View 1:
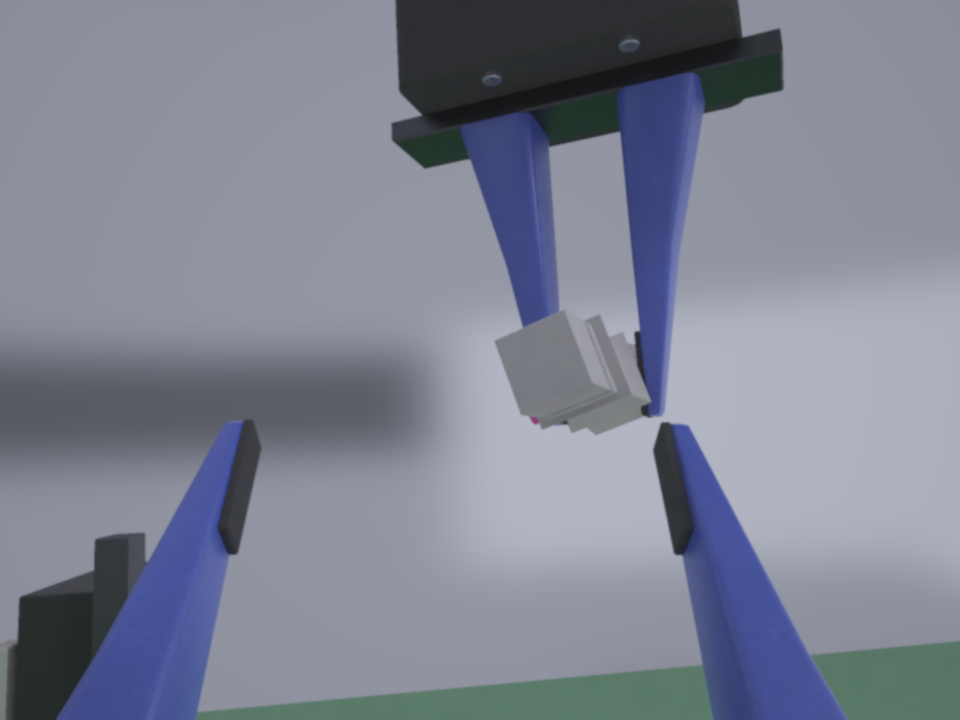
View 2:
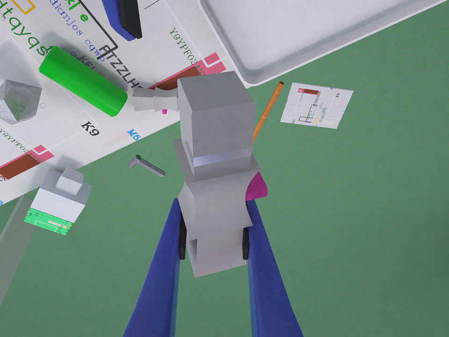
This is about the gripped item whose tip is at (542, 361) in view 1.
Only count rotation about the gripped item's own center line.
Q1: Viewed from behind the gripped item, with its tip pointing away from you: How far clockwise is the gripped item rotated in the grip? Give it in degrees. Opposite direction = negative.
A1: 16
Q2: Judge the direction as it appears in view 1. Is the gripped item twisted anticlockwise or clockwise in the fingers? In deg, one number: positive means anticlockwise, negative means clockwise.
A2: 16
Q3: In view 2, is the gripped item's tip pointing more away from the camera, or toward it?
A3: toward
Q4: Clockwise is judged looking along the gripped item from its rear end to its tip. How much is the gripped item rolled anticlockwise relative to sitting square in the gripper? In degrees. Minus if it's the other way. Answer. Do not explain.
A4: -16
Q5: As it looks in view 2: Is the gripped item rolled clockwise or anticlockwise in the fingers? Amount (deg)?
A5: anticlockwise, 16°
